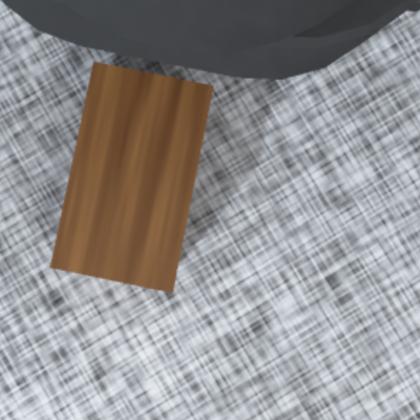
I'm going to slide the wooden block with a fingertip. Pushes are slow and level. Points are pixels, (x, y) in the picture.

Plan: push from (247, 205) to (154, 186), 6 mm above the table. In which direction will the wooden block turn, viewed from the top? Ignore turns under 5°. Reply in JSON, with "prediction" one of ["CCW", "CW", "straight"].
{"prediction": "straight"}
